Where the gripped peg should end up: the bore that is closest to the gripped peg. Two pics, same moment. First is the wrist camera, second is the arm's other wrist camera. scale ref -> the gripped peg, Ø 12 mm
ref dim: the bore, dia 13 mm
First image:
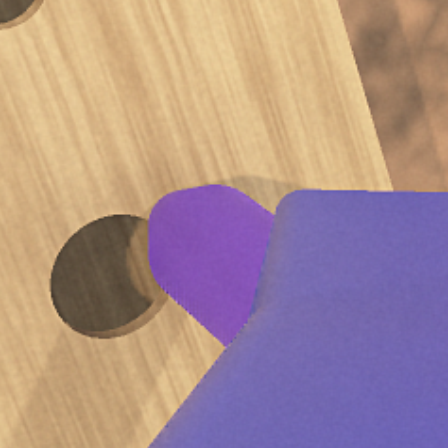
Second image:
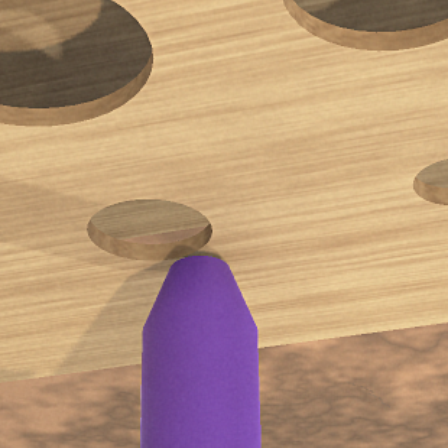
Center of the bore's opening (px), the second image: (149, 231)
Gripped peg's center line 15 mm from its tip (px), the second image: (200, 403)
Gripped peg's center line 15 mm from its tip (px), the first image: (240, 271)
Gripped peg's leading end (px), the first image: (178, 221)
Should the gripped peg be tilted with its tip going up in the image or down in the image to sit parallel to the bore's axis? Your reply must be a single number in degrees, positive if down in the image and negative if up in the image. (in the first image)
0
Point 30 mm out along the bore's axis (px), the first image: (238, 397)
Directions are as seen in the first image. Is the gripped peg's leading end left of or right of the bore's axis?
Right
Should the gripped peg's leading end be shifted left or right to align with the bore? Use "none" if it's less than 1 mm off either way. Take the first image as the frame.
Left
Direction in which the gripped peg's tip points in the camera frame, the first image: [-0.47, -0.29, 0.83]
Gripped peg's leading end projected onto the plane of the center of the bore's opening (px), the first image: (174, 217)
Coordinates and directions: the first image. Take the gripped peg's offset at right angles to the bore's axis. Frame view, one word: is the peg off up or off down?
up
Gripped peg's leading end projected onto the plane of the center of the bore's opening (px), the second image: (199, 260)
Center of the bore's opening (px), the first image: (113, 277)
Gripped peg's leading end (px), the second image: (199, 270)
